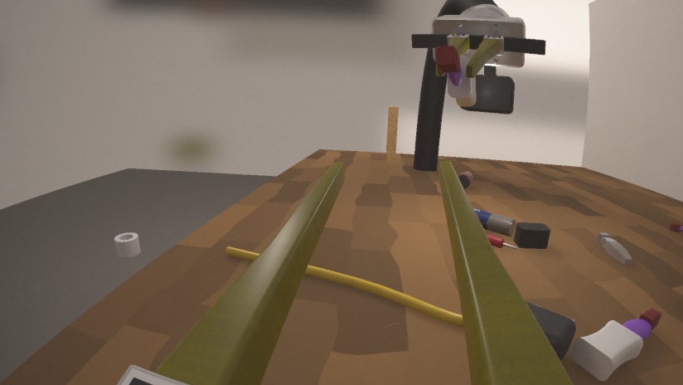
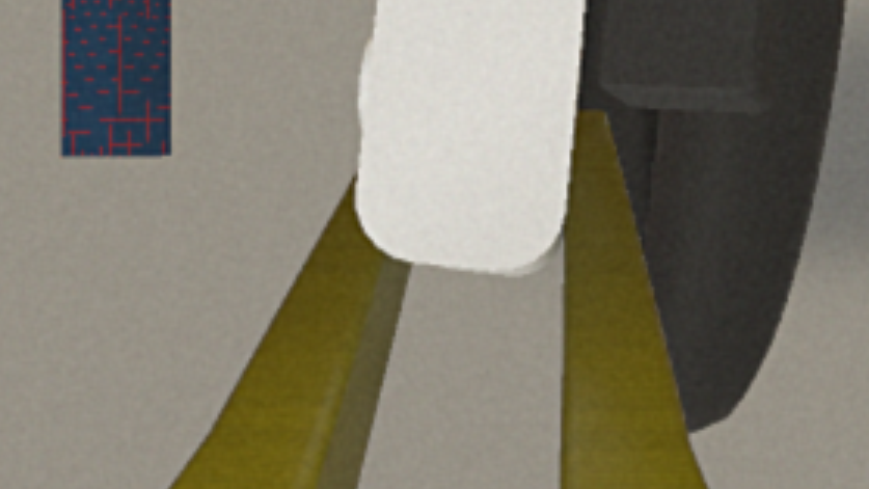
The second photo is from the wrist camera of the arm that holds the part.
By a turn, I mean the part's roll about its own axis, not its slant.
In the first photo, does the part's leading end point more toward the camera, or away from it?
Toward

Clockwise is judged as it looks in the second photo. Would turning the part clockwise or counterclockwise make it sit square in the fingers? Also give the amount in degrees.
Counterclockwise, 5.7°
